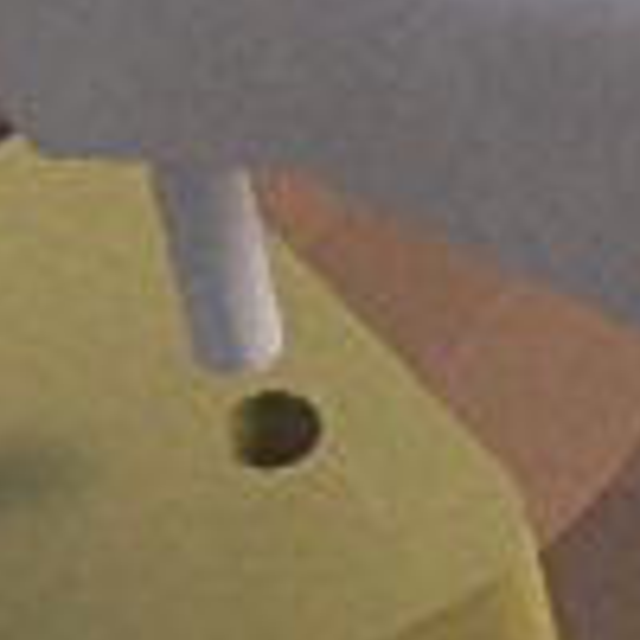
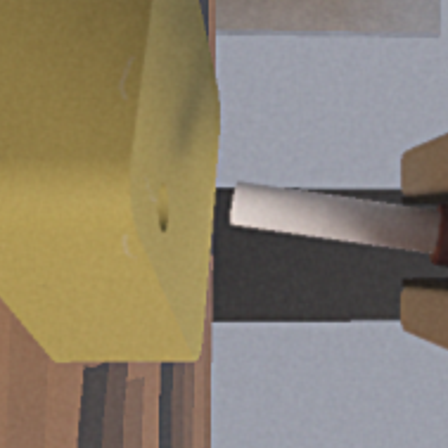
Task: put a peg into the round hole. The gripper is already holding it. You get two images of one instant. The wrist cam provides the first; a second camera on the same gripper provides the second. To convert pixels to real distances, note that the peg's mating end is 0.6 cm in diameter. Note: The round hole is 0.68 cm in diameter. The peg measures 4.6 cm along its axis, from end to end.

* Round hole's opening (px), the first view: (270, 429)
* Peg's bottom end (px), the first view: (236, 344)
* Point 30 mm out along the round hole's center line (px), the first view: (173, 116)
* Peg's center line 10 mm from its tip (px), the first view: (208, 224)
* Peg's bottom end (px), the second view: (234, 202)
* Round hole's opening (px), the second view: (163, 207)
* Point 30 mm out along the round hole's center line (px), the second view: (384, 208)
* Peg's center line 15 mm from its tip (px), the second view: (343, 218)
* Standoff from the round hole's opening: 9.6 mm
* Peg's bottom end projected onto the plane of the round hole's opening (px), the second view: (163, 202)
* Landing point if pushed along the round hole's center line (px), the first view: (265, 437)
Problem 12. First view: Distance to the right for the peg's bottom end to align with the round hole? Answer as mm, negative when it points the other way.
0.5
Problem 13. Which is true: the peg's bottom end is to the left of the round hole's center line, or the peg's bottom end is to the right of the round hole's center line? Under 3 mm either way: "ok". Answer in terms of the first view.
ok
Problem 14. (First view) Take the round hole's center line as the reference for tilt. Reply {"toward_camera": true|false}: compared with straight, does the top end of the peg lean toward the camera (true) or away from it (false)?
{"toward_camera": false}
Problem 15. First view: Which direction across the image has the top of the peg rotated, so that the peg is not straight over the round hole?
Right
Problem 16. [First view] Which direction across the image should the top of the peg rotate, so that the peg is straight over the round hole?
Left
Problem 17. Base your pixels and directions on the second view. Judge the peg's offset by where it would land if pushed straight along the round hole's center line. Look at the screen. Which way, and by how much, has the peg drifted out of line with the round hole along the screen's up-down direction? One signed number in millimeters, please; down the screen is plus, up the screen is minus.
-0.8 mm
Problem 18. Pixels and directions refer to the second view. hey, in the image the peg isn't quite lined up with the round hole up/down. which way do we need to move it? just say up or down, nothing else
down
